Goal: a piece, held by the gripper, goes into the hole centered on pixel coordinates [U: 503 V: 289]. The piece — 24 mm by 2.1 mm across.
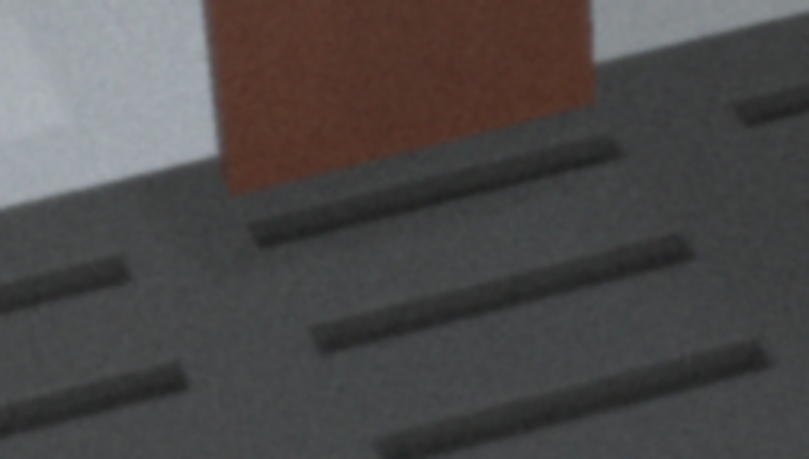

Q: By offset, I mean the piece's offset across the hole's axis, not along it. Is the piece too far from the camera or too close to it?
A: Too far from the camera, by 4.5 mm.
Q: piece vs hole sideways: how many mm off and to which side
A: 5.5 mm, left
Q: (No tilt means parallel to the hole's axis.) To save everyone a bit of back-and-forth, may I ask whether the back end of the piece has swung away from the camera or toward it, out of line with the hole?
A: Away
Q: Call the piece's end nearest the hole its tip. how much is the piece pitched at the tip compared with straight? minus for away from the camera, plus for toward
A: +3°
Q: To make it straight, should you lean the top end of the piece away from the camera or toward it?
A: toward
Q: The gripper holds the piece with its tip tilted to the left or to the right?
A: The tip is tilted to the right.
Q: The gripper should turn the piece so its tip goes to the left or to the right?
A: So the tip goes to the left.
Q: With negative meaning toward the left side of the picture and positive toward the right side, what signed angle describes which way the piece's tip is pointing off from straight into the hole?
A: +2°
